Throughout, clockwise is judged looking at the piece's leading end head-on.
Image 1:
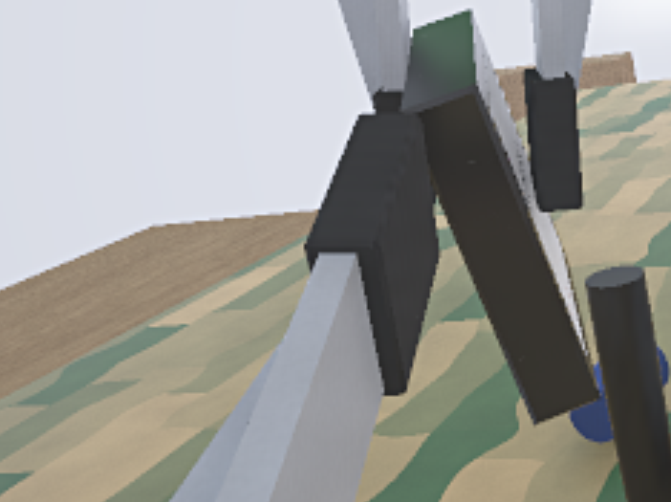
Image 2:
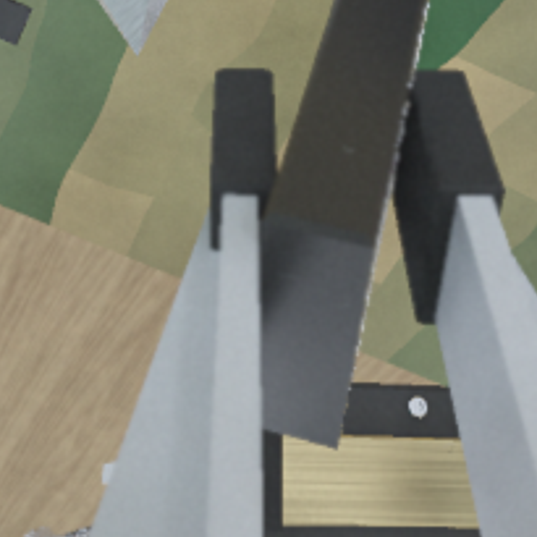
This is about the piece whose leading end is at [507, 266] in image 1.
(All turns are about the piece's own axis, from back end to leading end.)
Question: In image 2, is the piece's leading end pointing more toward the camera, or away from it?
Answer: away
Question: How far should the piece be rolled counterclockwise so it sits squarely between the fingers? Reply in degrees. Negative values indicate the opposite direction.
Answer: -16
